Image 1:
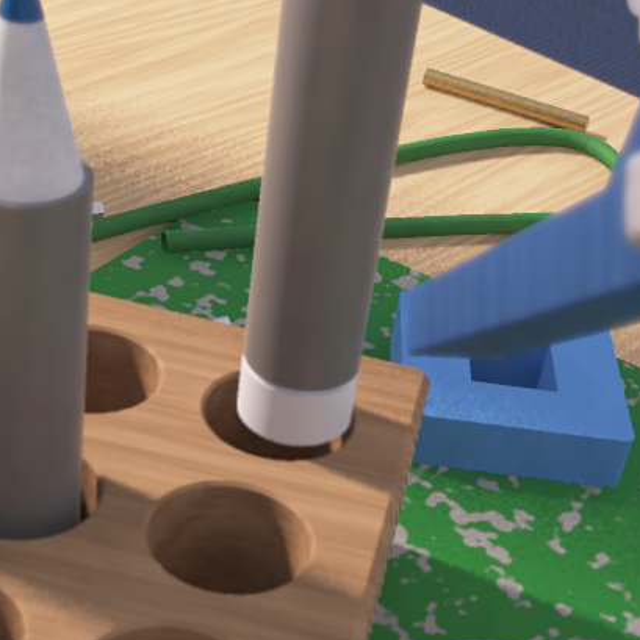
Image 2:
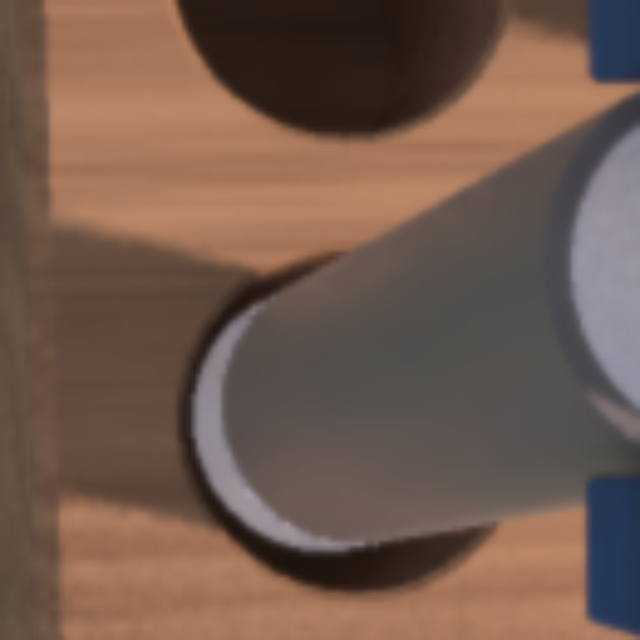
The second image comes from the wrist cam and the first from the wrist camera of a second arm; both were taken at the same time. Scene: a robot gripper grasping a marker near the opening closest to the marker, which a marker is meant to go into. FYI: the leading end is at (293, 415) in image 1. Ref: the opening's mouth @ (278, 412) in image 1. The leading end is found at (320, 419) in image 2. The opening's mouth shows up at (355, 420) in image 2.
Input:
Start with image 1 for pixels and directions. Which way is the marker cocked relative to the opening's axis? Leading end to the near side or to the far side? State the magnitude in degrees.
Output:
far side, 1 degree

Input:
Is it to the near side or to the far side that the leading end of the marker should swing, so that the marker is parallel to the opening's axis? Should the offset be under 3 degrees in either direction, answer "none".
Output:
none

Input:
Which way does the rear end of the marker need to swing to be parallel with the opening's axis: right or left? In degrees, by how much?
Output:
right, 1 degree

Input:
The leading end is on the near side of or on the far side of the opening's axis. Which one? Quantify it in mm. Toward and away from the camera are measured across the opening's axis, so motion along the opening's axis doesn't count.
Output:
0 mm

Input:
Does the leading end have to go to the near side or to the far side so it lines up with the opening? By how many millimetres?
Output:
0 mm
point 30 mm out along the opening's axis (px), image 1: (303, 249)
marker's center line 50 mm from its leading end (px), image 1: (334, 126)
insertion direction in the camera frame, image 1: [-0.13, 0.74, 0.66]
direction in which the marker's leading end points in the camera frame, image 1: [-0.12, 0.73, 0.67]
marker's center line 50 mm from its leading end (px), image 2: (513, 350)
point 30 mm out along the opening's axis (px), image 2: (457, 389)
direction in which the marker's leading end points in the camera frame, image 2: [-0.22, 0.07, 0.97]
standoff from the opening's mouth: 0 mm
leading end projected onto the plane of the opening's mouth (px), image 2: (319, 419)
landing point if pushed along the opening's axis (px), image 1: (293, 416)
